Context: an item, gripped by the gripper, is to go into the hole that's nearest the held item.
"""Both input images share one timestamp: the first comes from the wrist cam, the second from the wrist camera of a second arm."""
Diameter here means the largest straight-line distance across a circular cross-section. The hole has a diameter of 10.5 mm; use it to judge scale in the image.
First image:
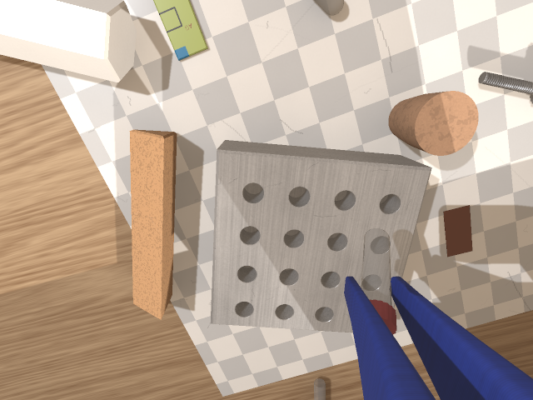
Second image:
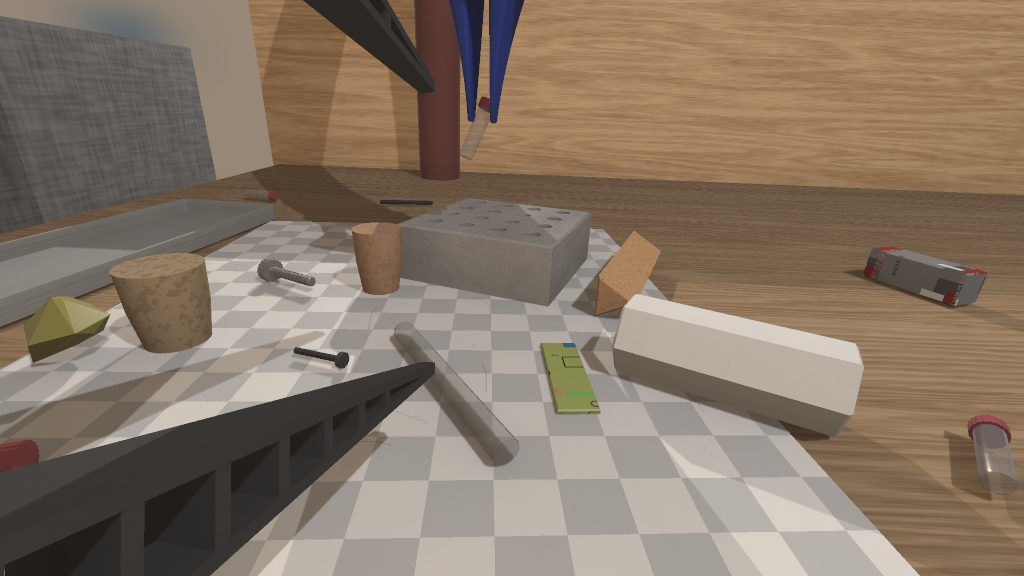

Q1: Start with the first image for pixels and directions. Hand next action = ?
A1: Tilt the item's rear end 17 deg right and 20 deg toward the top of the picture, pivoting on its leading end. Then slide it straight in.

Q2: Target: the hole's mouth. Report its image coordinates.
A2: (345, 200)

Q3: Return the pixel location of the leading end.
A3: (376, 236)

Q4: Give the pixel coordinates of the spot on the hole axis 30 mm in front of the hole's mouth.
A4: (364, 224)

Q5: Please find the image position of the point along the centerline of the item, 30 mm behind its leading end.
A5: (375, 307)

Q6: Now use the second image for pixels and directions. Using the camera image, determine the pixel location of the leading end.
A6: (465, 157)

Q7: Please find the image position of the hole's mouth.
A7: (466, 224)

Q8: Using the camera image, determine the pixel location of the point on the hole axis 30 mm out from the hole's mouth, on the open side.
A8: (466, 177)

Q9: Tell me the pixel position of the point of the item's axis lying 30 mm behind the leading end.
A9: (485, 111)

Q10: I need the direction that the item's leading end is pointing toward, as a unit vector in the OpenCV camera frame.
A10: [-0.41, 0.91, 0.10]

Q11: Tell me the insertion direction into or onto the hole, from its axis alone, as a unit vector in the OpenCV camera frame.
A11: [-0.04, 0.93, 0.38]

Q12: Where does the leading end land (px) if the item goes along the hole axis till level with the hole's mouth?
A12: (465, 224)

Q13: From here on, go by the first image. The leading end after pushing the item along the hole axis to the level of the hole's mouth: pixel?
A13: (346, 200)

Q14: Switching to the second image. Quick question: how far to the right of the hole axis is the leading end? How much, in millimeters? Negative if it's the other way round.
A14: -0.5

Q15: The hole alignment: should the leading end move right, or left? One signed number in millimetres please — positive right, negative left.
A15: 0.5
